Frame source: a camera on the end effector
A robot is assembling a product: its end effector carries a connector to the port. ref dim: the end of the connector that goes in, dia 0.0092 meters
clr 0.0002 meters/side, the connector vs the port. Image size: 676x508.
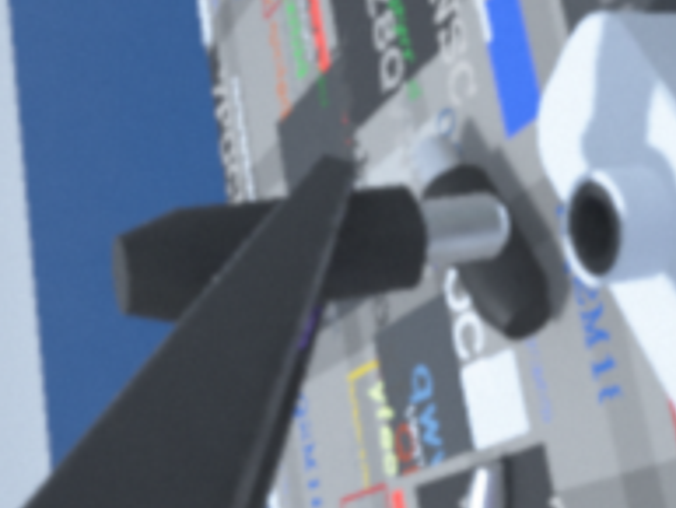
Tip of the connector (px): (497, 223)
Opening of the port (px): (593, 228)
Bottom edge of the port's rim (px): (596, 261)
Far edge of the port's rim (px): (576, 229)
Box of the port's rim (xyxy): [575, 195, 612, 261]
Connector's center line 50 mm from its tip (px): (122, 275)
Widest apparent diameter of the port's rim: 66 px
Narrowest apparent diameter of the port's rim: 36 px
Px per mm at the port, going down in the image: 6.9
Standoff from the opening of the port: 10.3 mm
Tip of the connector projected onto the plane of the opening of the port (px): (557, 217)
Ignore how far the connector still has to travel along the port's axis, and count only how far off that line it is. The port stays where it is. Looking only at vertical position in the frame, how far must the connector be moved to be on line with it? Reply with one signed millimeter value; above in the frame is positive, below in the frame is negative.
-2.1 mm
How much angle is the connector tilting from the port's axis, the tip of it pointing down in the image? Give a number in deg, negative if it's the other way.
-2
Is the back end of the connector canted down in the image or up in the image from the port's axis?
Down
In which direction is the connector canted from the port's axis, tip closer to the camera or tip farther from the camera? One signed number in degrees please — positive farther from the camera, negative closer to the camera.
-3
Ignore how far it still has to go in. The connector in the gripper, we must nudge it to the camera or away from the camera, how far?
To the camera, 9.6 mm.
